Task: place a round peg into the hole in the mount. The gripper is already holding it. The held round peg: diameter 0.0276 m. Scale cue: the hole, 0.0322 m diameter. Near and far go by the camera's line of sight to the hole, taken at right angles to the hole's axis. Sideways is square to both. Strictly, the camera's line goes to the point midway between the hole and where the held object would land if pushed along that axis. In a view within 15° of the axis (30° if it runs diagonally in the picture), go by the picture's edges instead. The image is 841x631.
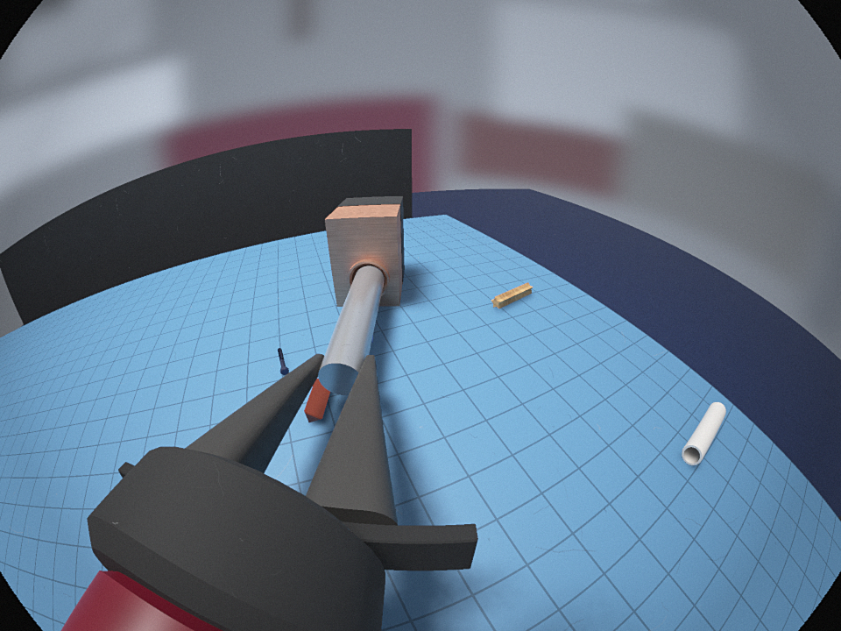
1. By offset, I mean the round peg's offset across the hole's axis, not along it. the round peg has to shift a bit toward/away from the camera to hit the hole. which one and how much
away, 2.3 mm
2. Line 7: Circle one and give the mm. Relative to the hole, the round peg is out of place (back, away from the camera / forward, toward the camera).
Forward, toward the camera, 2.3 mm
